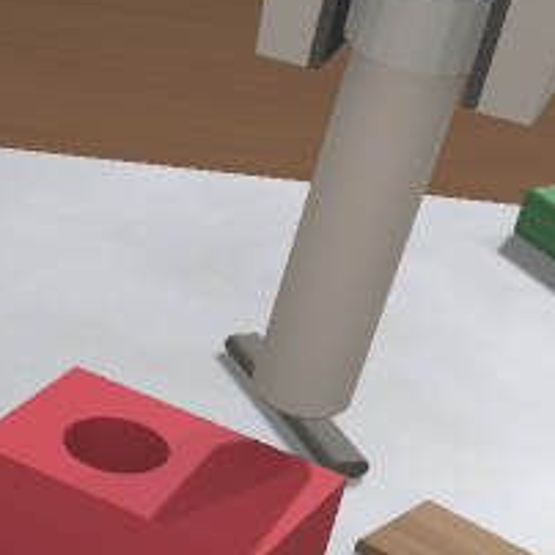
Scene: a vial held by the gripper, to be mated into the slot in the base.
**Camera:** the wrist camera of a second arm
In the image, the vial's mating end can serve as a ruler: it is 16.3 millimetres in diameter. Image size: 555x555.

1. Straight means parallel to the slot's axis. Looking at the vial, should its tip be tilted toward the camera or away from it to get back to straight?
toward
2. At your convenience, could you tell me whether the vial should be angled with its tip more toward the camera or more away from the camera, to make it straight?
Toward
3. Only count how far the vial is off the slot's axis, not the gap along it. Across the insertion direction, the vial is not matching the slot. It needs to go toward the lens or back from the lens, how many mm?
Toward the lens, 14.0 mm.
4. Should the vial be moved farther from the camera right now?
No
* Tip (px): (299, 394)
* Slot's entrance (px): (116, 444)
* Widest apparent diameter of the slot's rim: 108 px
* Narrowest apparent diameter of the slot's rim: 55 px
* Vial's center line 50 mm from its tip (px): (394, 104)
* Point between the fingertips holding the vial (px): (407, 67)
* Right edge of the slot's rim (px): (169, 455)
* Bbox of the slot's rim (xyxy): [62, 416, 169, 473]
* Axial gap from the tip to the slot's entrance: 7.8 mm
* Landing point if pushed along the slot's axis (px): (288, 435)
